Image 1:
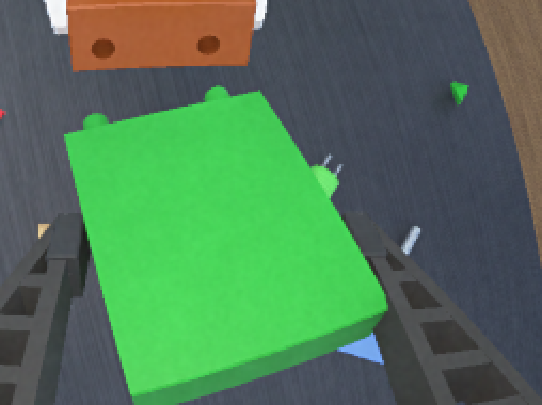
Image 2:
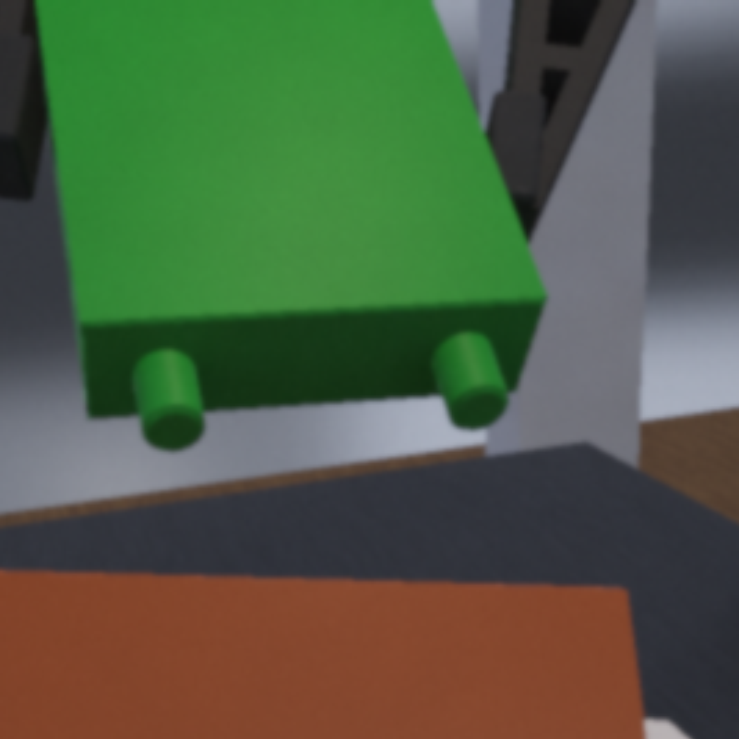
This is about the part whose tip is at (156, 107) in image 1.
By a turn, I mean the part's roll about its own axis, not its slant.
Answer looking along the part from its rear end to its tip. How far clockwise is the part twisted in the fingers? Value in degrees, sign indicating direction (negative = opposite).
-2
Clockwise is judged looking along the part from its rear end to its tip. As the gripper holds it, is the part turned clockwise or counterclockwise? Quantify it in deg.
counterclockwise, 2 degrees
